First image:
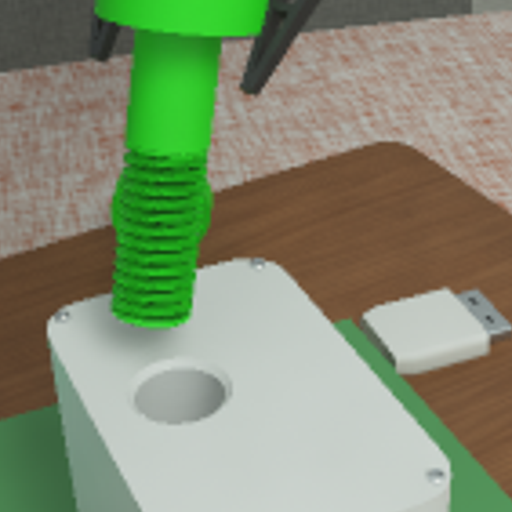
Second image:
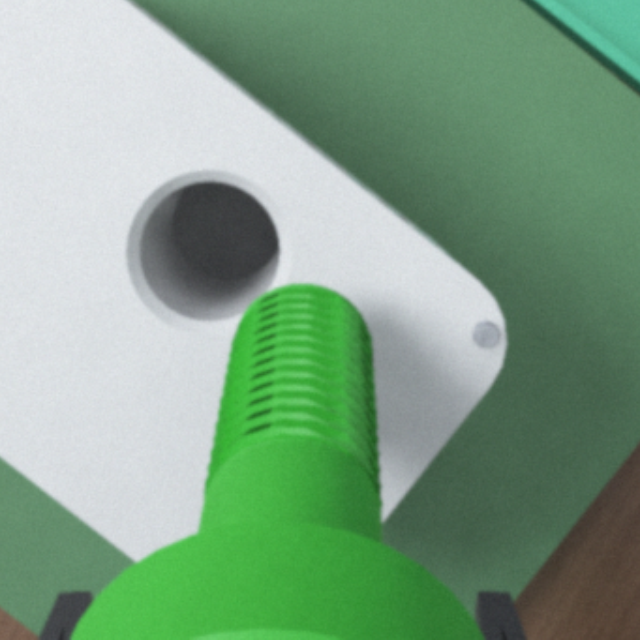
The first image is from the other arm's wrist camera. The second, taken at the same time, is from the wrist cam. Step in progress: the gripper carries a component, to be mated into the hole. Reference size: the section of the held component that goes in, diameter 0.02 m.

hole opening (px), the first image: (179, 390)
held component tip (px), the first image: (151, 313)
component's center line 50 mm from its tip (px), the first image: (171, 107)
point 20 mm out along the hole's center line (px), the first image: (172, 318)
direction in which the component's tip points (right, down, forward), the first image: [-0.13, 0.93, 0.34]
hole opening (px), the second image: (209, 252)
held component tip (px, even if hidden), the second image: (302, 344)
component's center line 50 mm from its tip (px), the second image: (288, 566)
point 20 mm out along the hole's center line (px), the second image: (197, 269)
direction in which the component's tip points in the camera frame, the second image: [0.00, -0.28, 0.96]
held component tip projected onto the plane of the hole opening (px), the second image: (302, 331)
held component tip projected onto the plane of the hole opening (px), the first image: (154, 347)
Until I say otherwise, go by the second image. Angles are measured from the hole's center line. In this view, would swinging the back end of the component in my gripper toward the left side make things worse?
Yes
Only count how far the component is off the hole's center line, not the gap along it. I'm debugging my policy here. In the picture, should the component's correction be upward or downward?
Upward
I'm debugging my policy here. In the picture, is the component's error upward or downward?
Downward
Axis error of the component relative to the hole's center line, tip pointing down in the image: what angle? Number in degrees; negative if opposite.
-16
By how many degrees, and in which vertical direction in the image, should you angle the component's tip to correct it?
16° down
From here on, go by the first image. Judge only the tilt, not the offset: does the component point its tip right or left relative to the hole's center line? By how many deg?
left, 10 deg
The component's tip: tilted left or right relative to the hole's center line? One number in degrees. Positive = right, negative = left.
-10
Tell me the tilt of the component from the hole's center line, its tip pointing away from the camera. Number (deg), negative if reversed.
-12
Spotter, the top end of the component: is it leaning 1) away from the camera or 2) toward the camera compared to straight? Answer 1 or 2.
1
